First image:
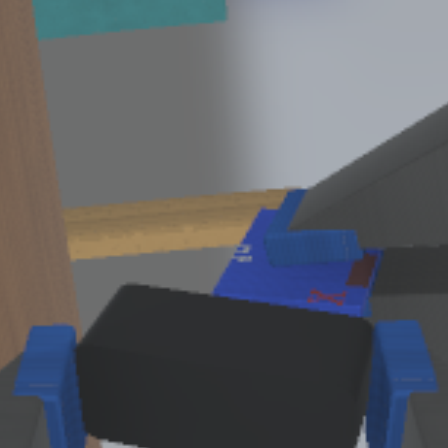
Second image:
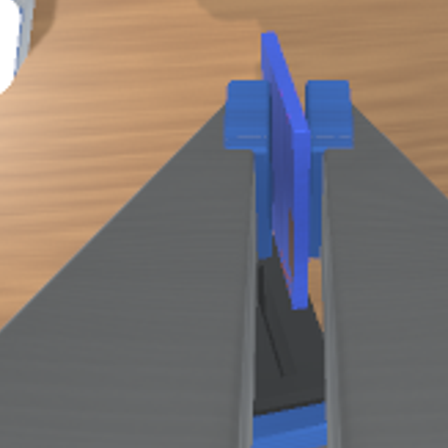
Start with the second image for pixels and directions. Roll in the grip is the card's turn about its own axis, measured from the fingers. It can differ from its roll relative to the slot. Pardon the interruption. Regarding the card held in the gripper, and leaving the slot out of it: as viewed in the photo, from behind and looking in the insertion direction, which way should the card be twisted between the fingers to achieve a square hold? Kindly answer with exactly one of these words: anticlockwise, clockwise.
clockwise
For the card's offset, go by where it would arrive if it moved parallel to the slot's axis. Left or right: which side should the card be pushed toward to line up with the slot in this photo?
left
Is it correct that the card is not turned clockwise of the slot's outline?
No
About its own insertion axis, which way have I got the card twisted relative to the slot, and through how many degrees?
Clockwise, through 3 degrees.
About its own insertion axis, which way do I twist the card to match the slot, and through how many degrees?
Counterclockwise, through 3 degrees.
